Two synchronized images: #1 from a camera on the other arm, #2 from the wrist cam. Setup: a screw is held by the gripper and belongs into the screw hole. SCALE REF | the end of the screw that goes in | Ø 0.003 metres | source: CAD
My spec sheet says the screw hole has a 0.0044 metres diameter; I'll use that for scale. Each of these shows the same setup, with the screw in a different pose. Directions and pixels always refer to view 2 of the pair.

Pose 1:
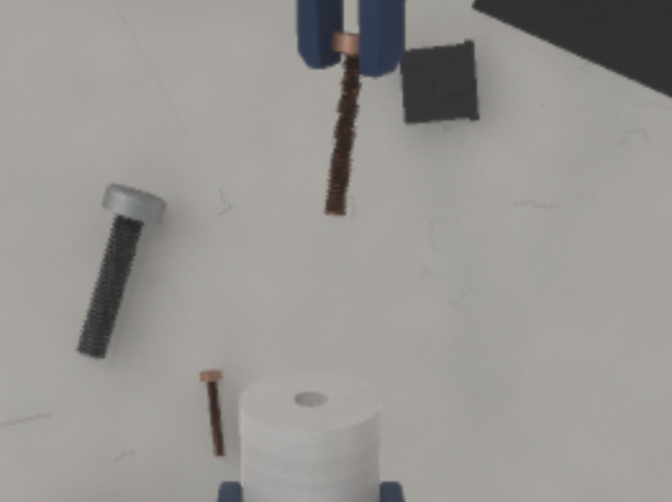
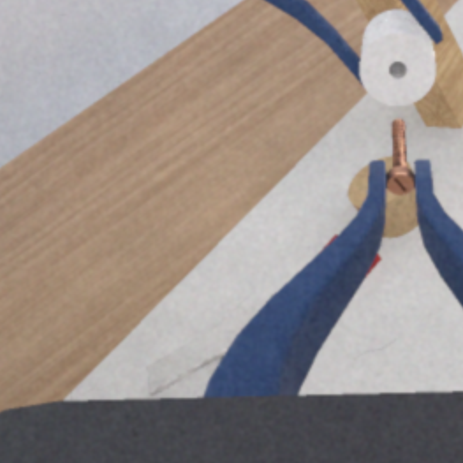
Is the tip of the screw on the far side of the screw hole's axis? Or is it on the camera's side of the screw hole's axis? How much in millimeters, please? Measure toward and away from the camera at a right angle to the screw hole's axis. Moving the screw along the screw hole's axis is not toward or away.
far side, 4.8 mm
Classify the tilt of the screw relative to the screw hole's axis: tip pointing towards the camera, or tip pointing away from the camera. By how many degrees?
towards, 12°
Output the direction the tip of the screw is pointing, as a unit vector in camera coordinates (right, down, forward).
[-0.02, -0.51, 0.86]

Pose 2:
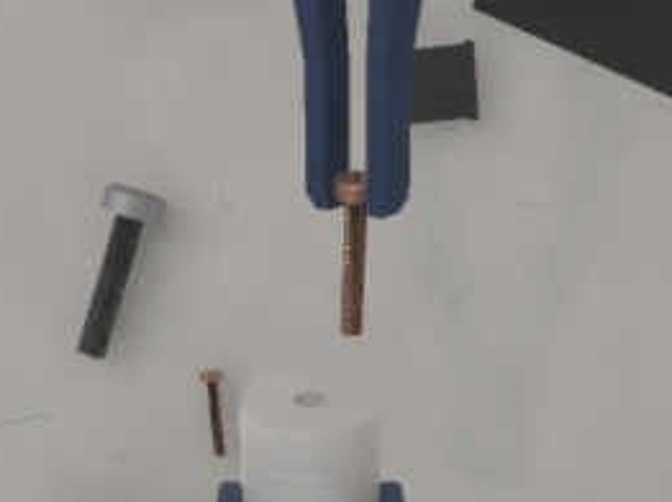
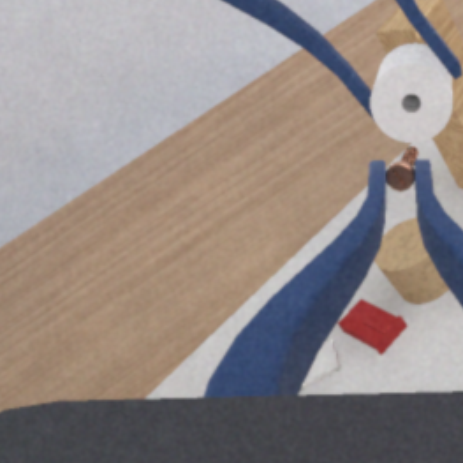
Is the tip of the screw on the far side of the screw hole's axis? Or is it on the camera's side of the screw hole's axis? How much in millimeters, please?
far side, 9.3 mm
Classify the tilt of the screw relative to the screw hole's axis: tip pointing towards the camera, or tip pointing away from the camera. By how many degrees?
away, 4°
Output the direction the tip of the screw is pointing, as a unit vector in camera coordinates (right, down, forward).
[0.13, -0.15, 0.98]

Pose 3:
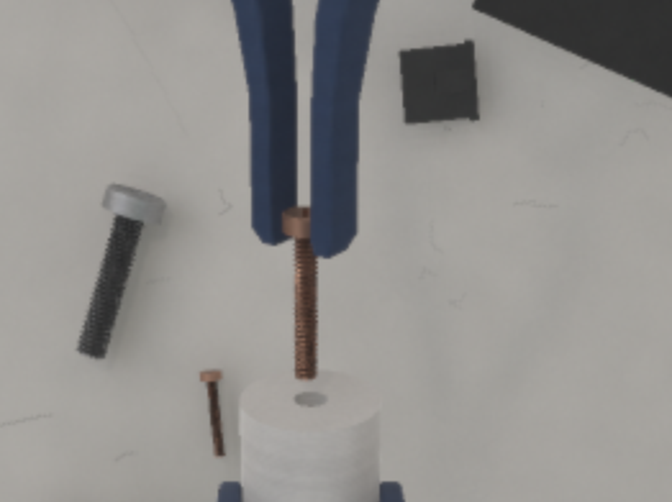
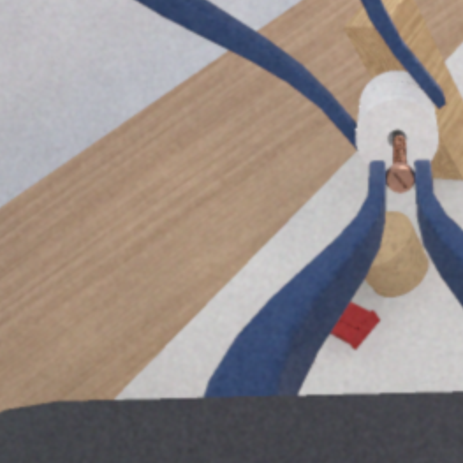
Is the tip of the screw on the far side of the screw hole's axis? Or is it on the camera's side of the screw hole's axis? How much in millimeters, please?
camera's side, 0.4 mm
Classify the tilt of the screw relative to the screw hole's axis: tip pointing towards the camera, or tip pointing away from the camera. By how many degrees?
0°
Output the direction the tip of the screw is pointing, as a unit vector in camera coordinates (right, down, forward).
[0.00, -0.28, 0.96]

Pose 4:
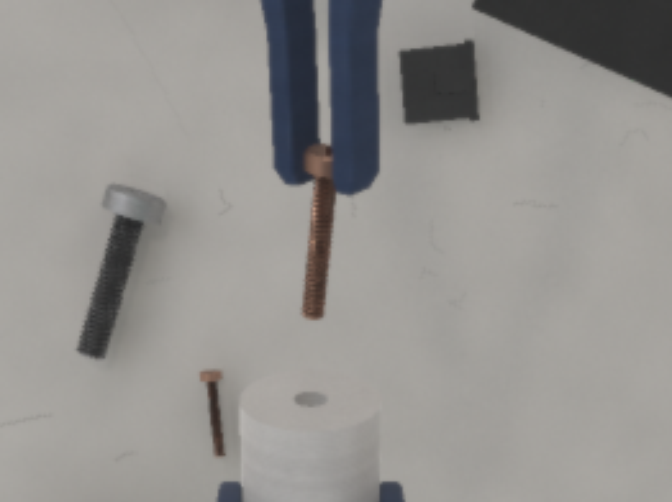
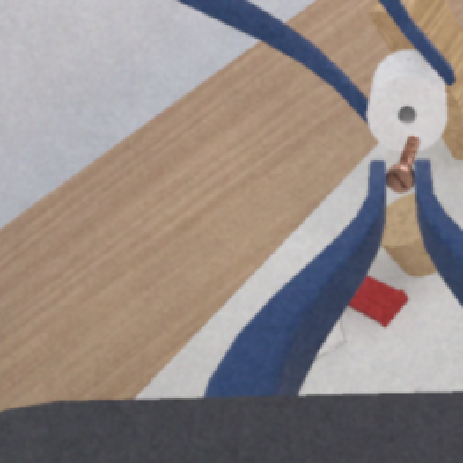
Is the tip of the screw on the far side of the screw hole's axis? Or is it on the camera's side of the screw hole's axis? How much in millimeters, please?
far side, 2.3 mm
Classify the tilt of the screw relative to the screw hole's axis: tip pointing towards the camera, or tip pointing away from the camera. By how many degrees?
towards, 1°
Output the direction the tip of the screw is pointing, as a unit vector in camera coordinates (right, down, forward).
[0.14, -0.29, 0.95]

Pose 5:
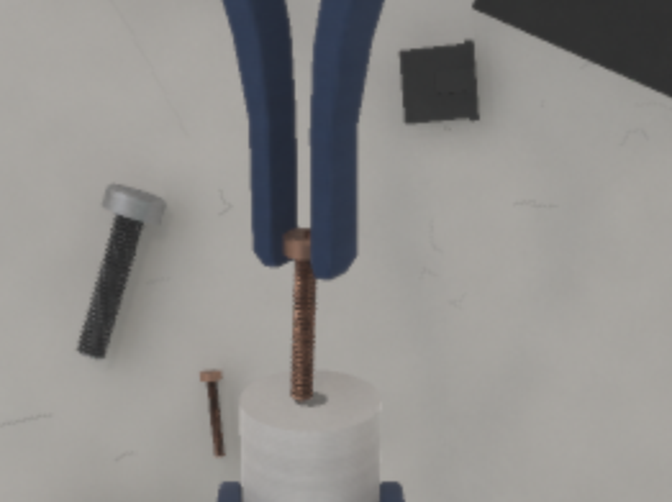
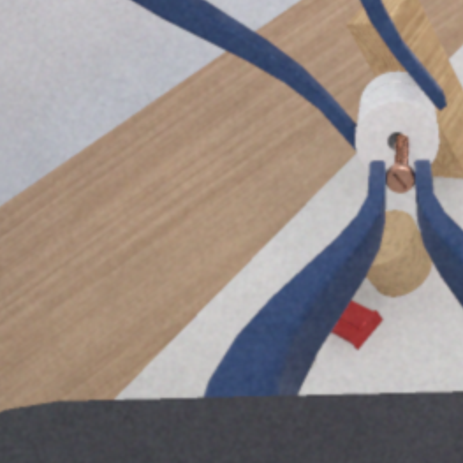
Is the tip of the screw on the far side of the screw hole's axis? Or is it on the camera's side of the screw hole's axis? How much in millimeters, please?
camera's side, 0.3 mm
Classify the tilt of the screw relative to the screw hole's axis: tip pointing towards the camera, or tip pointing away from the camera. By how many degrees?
towards, 1°
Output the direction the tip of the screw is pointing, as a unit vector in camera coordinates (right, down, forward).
[0.03, -0.30, 0.95]
